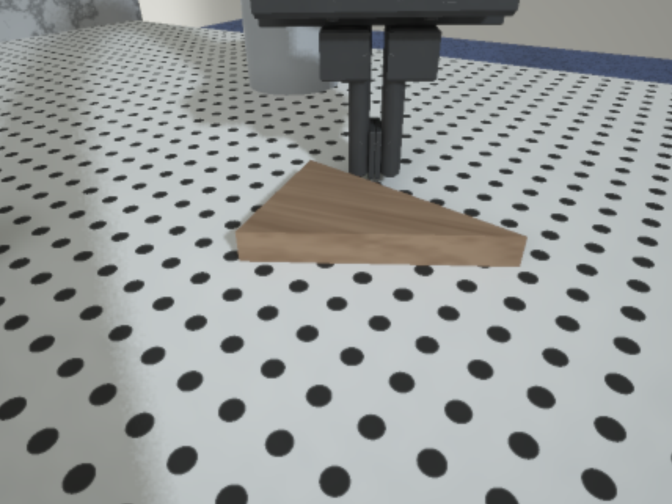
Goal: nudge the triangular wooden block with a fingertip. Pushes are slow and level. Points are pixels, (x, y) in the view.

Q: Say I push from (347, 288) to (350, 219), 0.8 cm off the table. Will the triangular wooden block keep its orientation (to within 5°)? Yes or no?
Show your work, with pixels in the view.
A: In the view, it goes mostly up.
The center of mass is at (351, 218).
The push's line passes through the center of mass.
Pushing up, through the center of mass, slides it with almost no turn.
Answer: Yes
